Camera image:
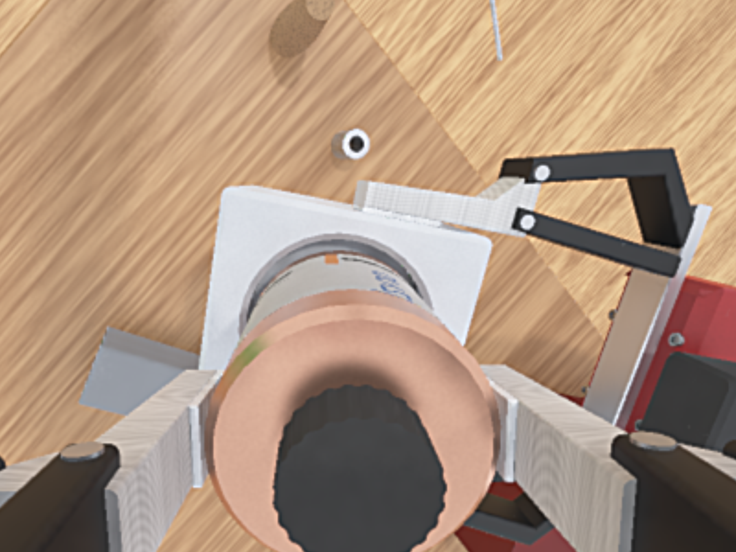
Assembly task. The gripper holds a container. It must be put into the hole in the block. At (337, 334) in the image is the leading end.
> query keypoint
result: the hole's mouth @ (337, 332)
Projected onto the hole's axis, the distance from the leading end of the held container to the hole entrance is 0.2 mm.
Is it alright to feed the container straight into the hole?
Yes. It's lined up and straight, so guide it straight in.
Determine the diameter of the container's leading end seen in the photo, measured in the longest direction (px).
158 px
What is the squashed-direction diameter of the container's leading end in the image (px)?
150 px
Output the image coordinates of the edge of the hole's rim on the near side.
(324, 241)
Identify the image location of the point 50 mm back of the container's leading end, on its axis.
(347, 405)
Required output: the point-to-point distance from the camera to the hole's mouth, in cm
15.3 cm
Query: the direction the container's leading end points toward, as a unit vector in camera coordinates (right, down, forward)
[-0.02, -0.27, 0.96]
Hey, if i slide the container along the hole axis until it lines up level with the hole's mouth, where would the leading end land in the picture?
(337, 334)
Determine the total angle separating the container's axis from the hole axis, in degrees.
0 degrees
